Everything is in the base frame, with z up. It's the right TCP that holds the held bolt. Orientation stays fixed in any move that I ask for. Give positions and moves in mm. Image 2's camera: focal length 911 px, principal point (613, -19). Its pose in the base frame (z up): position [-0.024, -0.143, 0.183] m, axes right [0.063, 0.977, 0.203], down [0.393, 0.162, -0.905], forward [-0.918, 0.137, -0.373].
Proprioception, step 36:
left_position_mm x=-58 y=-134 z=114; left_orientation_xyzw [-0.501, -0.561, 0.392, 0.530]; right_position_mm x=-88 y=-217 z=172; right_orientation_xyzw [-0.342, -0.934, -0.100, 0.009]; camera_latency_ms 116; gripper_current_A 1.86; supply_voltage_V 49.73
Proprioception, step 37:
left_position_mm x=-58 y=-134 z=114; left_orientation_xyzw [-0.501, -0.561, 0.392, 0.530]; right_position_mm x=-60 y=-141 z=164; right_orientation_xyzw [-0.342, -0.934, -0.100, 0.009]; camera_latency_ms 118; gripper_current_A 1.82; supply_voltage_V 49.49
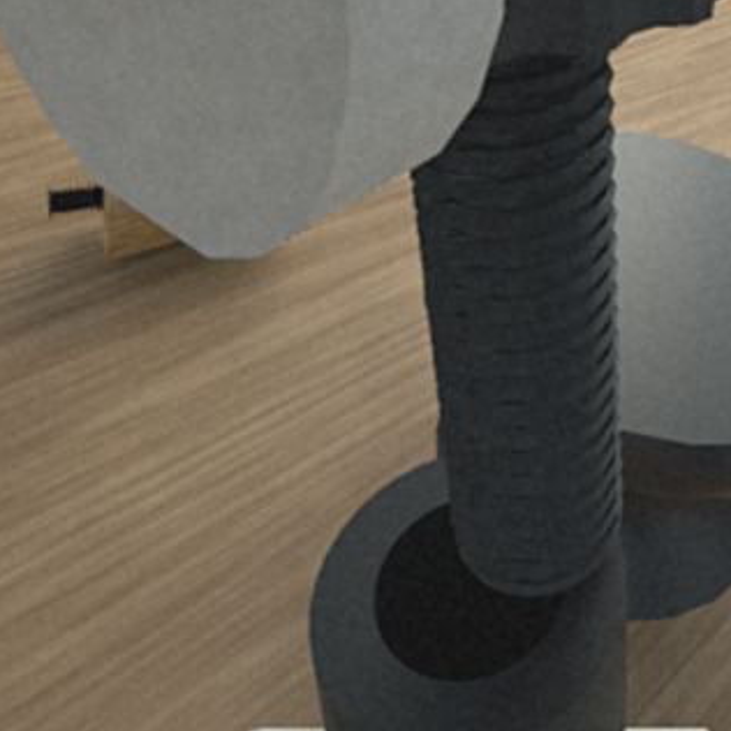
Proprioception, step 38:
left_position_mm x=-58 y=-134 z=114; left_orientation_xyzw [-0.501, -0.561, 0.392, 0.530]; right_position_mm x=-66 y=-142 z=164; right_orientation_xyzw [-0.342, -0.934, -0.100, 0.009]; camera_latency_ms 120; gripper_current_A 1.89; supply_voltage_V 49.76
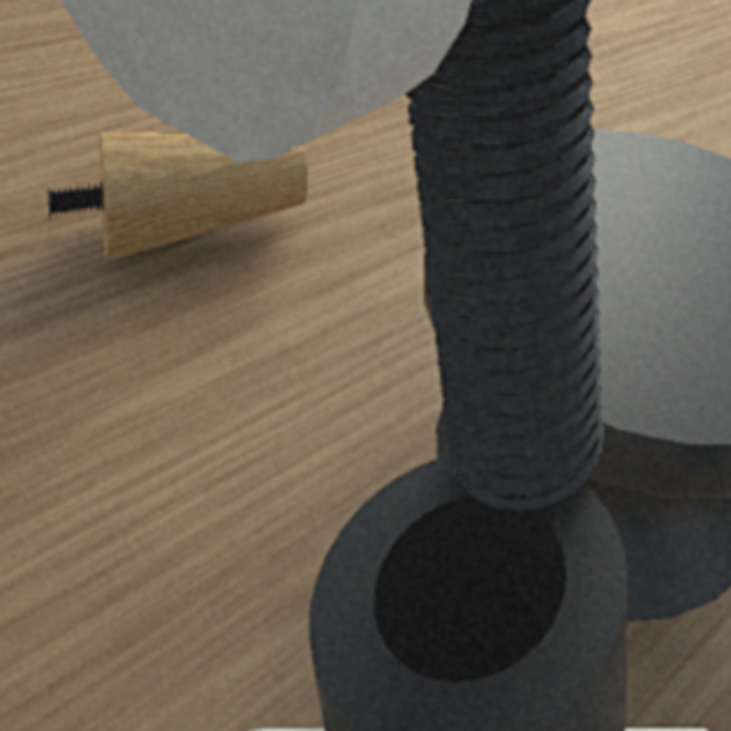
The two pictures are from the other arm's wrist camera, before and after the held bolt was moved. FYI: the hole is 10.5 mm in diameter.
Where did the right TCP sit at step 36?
x=-88 y=-217 z=172
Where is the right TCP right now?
x=-66 y=-142 z=164
